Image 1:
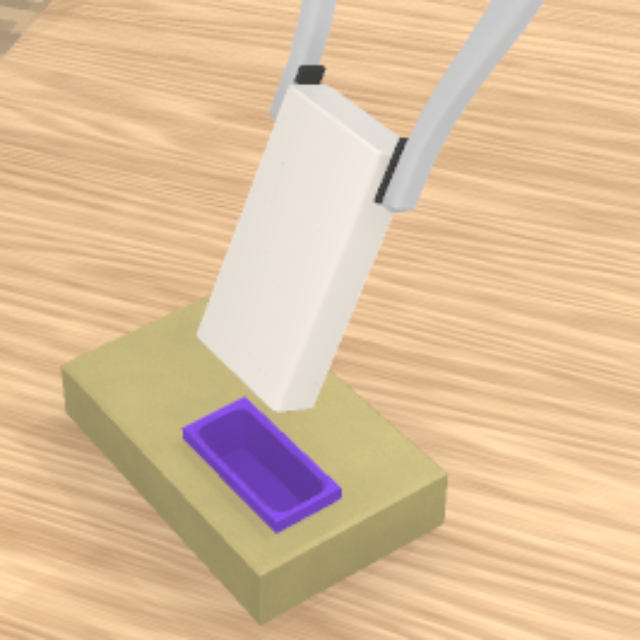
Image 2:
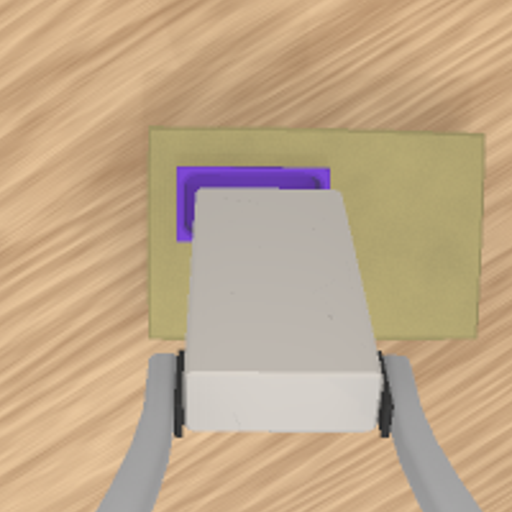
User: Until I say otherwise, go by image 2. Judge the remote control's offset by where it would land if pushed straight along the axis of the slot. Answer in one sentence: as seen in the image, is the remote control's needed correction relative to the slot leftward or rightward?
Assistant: Its needed correction is leftward.
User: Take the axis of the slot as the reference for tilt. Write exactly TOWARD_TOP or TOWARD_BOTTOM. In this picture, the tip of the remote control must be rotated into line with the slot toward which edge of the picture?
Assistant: TOWARD_BOTTOM
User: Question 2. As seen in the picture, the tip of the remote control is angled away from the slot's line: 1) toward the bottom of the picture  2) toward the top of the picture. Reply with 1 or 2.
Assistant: 2
